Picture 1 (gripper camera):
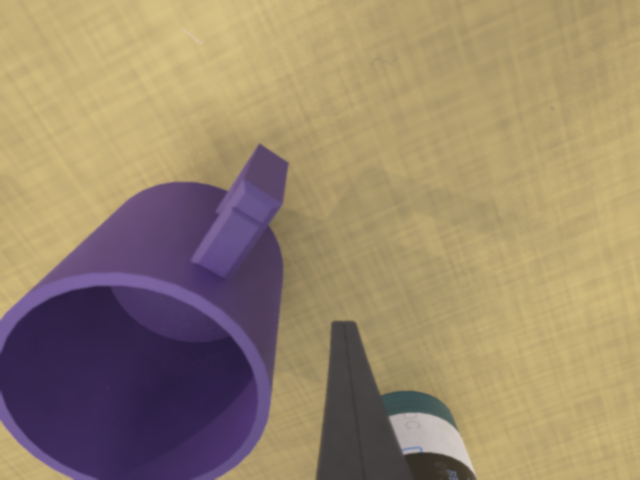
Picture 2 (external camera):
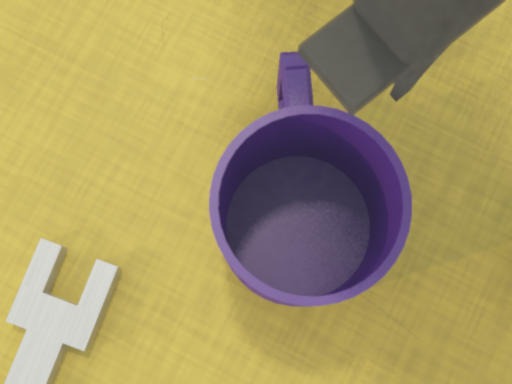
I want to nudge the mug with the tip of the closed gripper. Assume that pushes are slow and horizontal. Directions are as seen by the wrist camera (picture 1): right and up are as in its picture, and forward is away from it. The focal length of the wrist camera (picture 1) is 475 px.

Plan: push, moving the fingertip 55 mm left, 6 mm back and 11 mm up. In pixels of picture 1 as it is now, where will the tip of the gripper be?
[149, 289]

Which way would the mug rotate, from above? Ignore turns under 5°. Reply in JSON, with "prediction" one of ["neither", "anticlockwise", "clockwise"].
{"prediction": "anticlockwise"}
